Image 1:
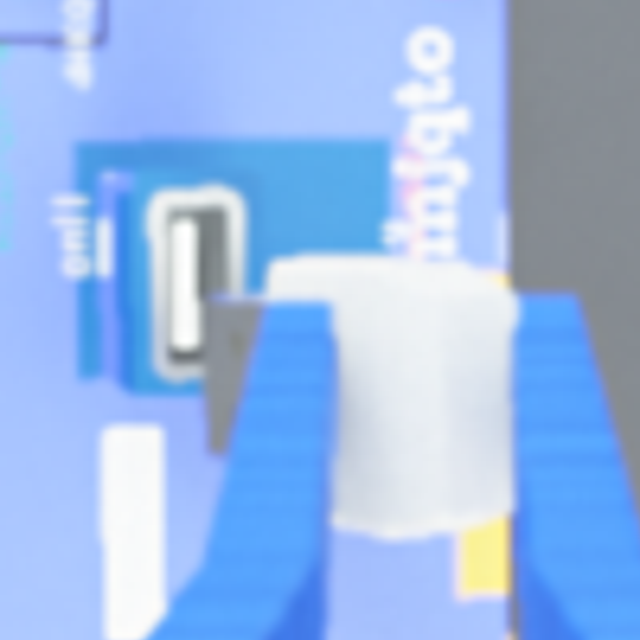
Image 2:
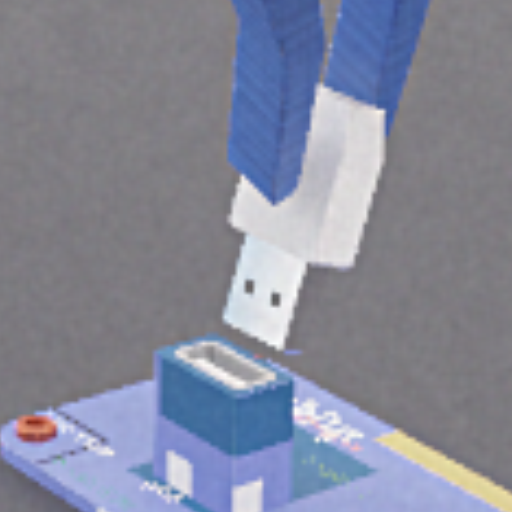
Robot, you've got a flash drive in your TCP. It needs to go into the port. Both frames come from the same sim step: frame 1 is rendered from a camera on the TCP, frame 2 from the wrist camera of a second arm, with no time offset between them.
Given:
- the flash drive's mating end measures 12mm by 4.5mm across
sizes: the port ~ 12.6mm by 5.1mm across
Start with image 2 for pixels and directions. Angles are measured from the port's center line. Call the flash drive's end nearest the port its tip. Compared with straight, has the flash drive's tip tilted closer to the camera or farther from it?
Closer to the camera.

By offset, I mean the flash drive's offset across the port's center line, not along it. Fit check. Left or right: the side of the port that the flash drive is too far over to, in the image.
Right

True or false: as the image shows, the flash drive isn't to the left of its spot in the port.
True

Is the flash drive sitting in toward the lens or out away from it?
in

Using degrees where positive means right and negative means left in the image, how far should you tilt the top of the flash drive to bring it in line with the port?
-14°

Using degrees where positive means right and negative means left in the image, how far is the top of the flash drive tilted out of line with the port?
14°

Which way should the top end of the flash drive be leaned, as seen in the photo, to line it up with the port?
Left
